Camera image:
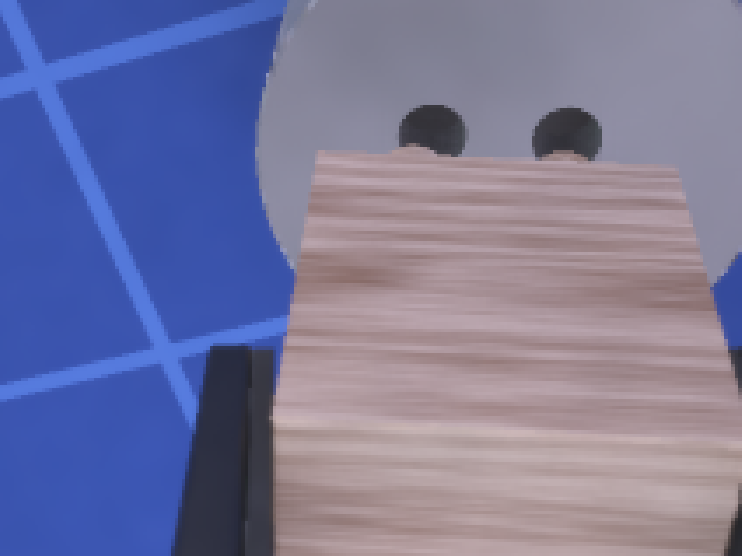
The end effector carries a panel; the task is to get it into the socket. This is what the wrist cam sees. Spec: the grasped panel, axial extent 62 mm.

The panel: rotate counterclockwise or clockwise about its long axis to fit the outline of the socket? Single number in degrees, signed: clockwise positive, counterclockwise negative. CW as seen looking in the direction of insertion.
-1
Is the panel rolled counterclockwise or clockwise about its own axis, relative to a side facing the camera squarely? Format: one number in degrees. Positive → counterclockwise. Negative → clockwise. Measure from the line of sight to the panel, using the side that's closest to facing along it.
-7
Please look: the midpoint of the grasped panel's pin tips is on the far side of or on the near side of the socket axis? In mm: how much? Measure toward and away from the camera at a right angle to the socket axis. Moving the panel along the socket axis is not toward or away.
near side, 3.8 mm
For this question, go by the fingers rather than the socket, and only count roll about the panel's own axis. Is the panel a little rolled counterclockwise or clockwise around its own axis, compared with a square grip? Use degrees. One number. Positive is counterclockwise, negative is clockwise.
0
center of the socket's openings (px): (499, 138)
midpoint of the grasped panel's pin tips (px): (487, 178)
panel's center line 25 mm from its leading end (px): (491, 286)
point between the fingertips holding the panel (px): (489, 398)
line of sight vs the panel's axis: 27°
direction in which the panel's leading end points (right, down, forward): [0.09, -0.59, 0.81]
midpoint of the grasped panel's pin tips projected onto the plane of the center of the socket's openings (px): (483, 113)
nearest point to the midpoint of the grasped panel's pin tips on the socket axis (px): (504, 205)
